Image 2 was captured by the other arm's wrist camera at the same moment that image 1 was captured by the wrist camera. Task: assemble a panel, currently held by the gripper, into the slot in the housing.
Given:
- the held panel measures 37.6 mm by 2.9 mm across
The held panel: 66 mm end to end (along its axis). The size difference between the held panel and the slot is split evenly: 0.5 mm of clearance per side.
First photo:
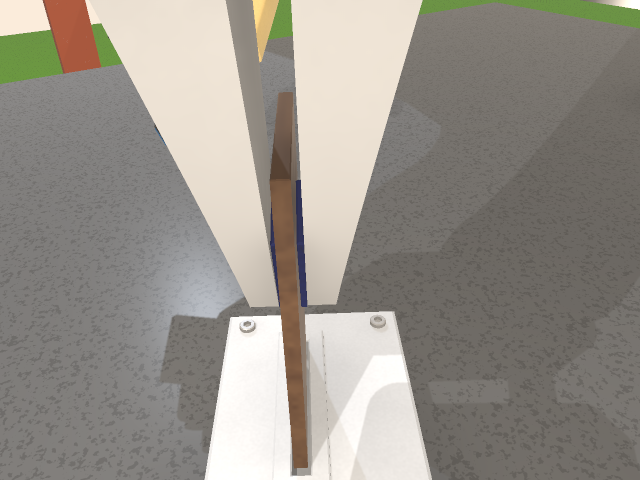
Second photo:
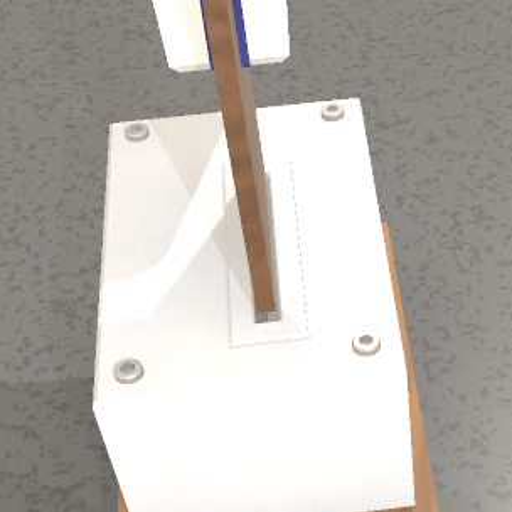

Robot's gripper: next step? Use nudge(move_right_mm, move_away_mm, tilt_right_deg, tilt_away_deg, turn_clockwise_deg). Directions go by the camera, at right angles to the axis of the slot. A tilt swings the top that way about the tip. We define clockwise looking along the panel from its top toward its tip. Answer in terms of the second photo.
nudge(0.0, 0.0, 0, 0, 0)
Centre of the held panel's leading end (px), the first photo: [300, 395]
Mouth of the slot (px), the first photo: [300, 399]
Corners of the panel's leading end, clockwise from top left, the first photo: [295, 339], [306, 339], [308, 468], [293, 468]
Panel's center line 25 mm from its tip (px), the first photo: [295, 315]
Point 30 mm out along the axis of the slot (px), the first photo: [295, 301]
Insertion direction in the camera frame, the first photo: [0.02, 0.83, 0.55]
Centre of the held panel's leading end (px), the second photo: [261, 236]
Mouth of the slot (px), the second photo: [261, 242]
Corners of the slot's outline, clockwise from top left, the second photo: [245, 173], [268, 171], [280, 319], [254, 322]
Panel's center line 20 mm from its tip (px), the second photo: [244, 134]
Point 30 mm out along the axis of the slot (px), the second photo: [234, 83]
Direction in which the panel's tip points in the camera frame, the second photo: [0.02, 0.65, 0.76]
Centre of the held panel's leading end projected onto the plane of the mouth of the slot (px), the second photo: [262, 242]
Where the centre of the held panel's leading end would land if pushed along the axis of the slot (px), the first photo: [300, 399]
